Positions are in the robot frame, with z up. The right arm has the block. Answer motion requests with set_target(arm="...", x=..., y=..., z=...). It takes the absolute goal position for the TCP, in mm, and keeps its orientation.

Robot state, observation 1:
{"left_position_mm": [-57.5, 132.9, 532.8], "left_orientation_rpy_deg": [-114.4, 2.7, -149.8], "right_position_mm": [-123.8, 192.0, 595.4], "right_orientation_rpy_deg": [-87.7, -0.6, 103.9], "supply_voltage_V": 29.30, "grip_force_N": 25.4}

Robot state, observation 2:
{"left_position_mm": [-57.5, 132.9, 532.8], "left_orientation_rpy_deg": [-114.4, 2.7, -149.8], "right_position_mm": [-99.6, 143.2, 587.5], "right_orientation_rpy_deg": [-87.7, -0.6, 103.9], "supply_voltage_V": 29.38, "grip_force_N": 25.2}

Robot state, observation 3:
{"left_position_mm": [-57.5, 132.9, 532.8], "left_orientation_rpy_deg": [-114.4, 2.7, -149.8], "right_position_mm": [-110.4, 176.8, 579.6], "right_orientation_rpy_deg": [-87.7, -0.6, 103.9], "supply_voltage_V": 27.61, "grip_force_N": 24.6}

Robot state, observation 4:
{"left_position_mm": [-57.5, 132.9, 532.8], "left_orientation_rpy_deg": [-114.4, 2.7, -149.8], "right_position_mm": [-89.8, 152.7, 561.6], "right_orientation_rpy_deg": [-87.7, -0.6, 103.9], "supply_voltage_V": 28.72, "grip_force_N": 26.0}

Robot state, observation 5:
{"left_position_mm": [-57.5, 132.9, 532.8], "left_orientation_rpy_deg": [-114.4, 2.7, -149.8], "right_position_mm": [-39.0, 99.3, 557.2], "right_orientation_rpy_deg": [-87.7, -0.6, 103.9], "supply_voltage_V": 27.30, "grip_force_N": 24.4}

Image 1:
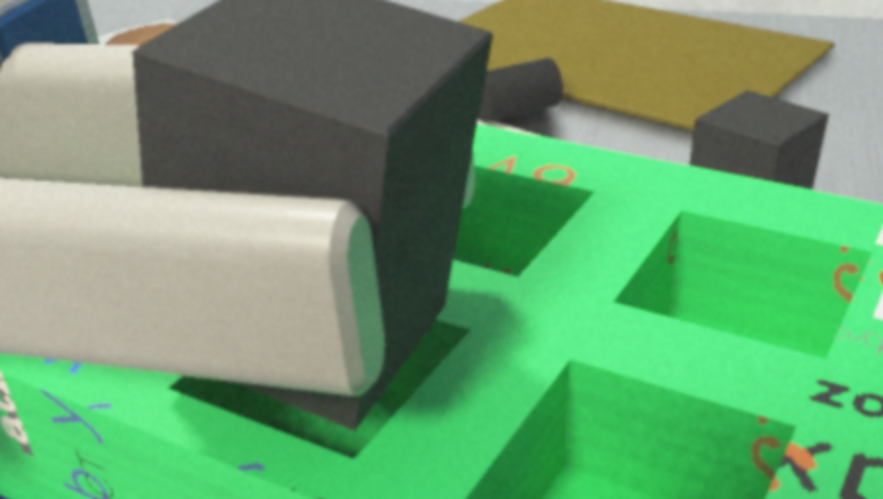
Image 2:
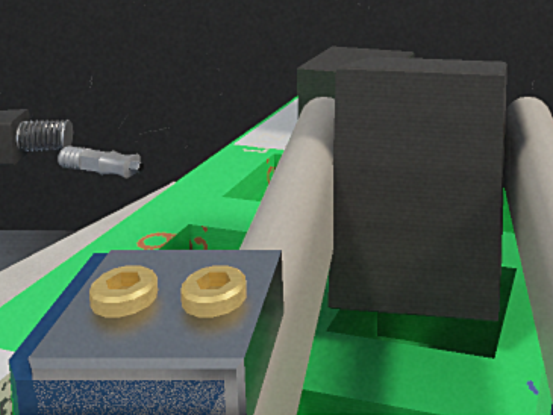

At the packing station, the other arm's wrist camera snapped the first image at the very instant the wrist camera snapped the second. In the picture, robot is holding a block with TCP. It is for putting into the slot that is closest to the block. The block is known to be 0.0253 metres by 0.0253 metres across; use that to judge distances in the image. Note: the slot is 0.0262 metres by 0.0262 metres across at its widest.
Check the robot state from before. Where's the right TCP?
[-39.0, 99.3, 557.2]

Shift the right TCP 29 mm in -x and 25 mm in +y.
set_target(arm="right", x=-68.0, y=124.3, z=557.2)

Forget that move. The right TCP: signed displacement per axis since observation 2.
[60.6, -43.9, -30.3]

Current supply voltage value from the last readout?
27.30 V

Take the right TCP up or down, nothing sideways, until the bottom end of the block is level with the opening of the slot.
set_target(arm="right", x=-39.0, y=99.3, z=553.9)
